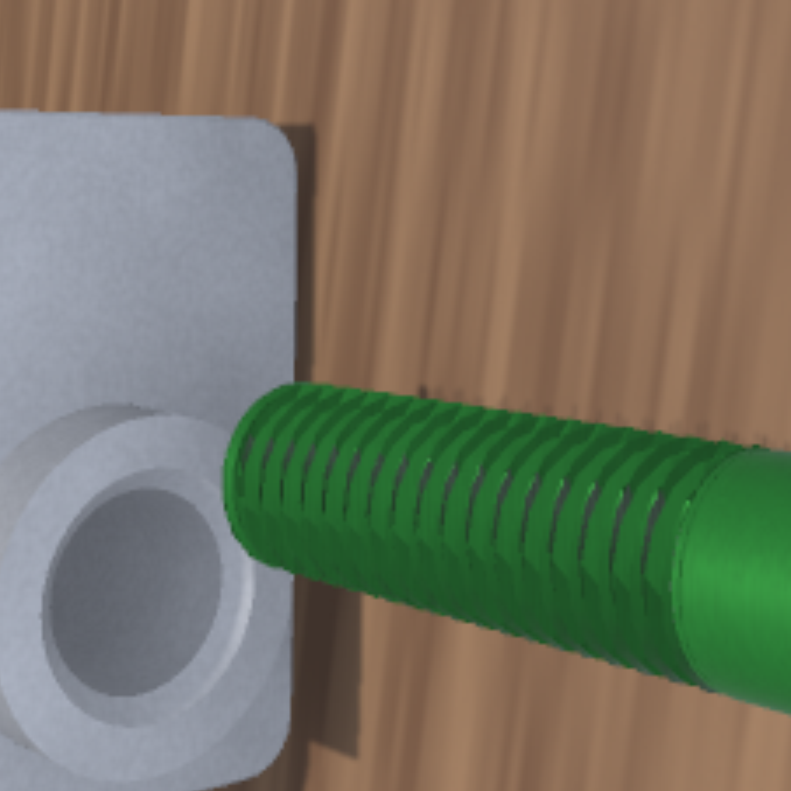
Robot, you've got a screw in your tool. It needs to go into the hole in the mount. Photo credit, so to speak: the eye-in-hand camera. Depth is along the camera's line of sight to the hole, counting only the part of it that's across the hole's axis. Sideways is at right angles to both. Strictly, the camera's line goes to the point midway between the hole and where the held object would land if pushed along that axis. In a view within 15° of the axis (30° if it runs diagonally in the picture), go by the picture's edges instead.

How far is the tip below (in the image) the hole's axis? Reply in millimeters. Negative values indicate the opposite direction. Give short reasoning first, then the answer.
Tip at [293, 474], hole at [152, 596]
Gap along the axis ≈ 7.2 mm
Pushed straight in, it lands at [240, 461]
Its miss has a component of 154.2 px toward the top of the picture
Scale that way ≈ 12.09 px/mm
Offset = 154.2 / 12.09 = 12.8 mm
So: -12.8
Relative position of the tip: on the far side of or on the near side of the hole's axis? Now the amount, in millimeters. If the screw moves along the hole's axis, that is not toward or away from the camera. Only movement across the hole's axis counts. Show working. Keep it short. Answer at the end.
Tip at [293, 474], hole at [152, 596]
Gap along the axis ≈ 7.2 mm
Pushed straight in, it lands at [240, 461]
Its miss has a component of 47.6 px to the far side
Scale that way ≈ 9.38 px/mm
Offset = 47.6 / 9.38 = 5.1 mm
So: 5.1 mm to the far side
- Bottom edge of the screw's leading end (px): [269, 560]
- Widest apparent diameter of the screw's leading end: 176 px
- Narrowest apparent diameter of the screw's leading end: 134 px
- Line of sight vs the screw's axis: 39°
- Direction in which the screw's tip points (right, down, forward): [-0.61, 0.02, 0.79]
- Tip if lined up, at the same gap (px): [203, 614]
